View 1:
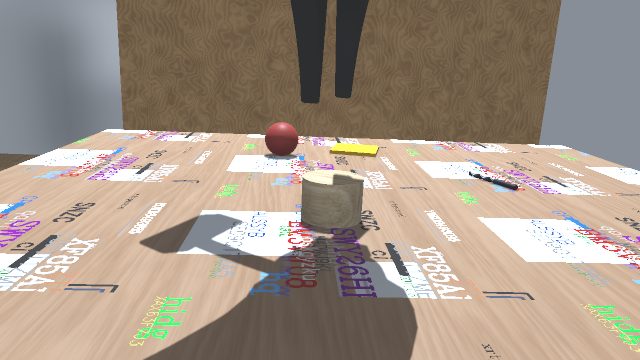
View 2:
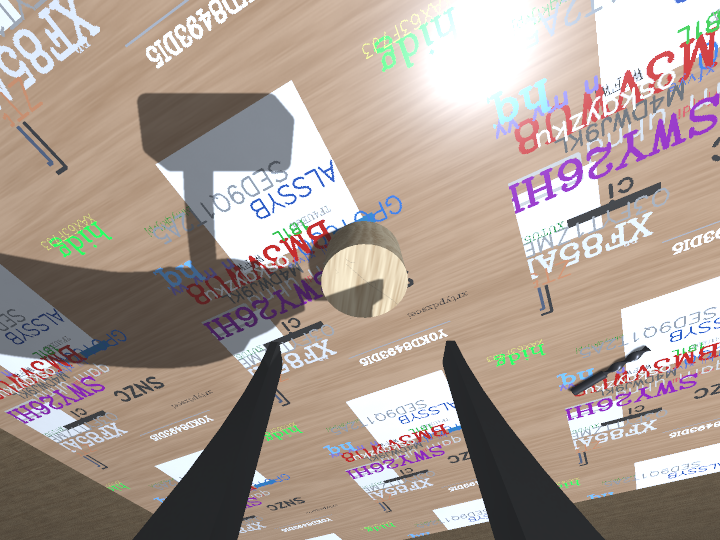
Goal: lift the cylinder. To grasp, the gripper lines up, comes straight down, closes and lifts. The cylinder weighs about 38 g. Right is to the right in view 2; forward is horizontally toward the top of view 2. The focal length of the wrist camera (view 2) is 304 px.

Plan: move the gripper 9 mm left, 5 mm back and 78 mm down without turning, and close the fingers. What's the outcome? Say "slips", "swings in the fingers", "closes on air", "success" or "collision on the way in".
collision on the way in
